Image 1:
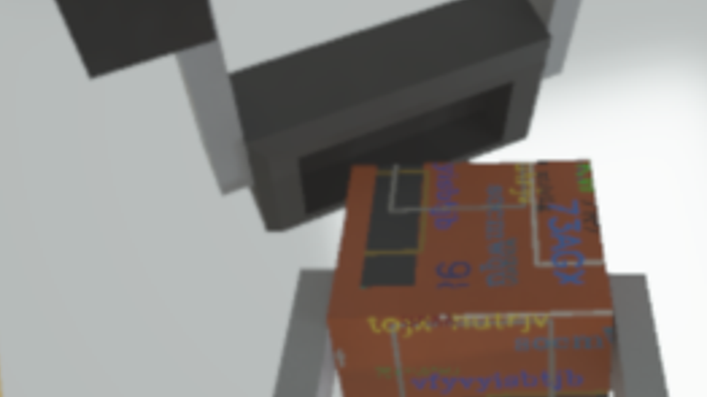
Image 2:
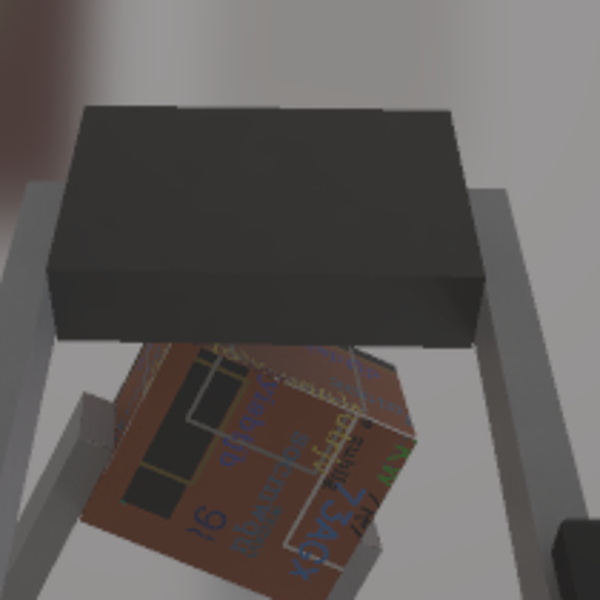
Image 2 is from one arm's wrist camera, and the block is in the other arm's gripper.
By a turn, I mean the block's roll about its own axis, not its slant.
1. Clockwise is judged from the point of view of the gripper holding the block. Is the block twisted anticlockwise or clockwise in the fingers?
anticlockwise
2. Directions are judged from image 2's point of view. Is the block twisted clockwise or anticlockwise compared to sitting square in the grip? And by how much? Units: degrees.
clockwise, 3°
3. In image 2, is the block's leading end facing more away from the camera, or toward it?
toward
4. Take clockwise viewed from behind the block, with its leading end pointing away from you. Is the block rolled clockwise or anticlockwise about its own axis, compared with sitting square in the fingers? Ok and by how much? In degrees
anticlockwise, 3°
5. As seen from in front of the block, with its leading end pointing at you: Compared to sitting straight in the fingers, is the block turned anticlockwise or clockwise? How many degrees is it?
clockwise, 3°
